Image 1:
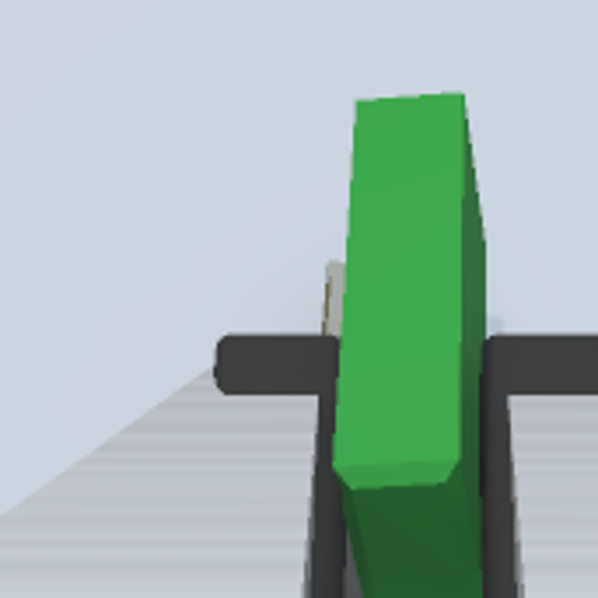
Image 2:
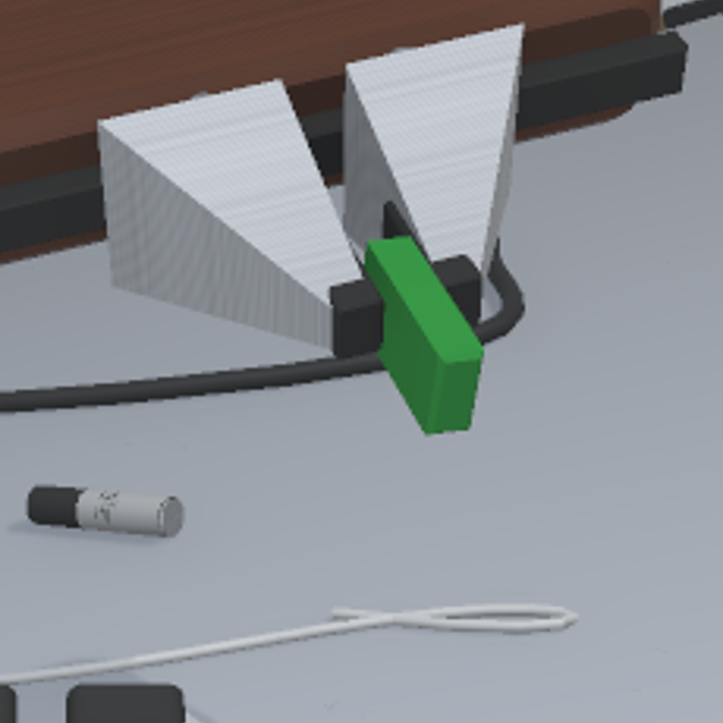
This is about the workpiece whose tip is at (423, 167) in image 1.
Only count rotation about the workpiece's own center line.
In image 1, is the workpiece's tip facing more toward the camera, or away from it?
away
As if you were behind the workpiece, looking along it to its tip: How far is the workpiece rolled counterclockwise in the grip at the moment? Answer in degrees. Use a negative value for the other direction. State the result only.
7
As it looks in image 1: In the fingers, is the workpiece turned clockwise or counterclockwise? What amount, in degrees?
counterclockwise, 7°
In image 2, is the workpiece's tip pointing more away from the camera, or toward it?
toward
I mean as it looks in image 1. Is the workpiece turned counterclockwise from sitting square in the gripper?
yes
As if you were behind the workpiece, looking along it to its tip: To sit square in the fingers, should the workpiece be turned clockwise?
yes
